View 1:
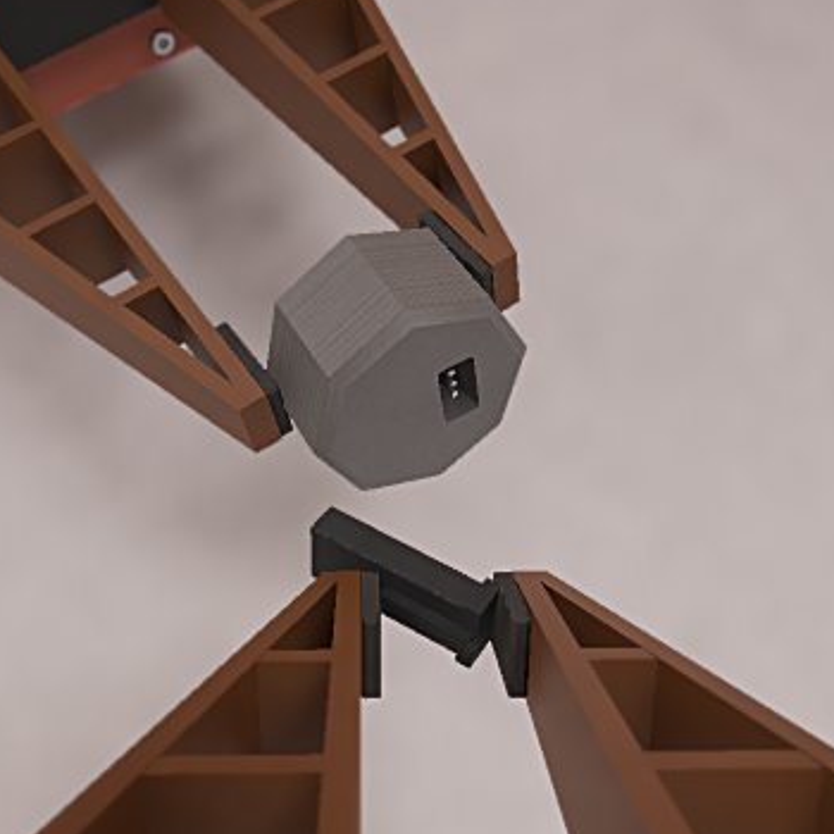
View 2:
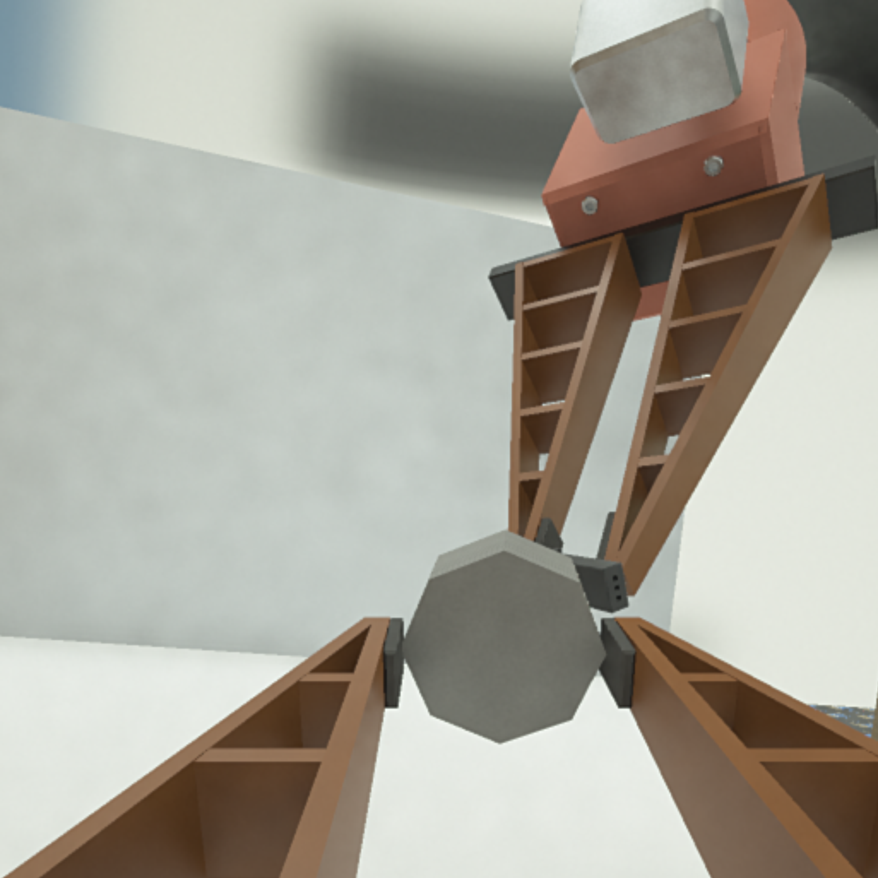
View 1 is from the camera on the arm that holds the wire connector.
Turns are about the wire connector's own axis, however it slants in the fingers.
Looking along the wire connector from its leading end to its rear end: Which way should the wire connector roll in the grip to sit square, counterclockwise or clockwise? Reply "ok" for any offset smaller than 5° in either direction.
ok
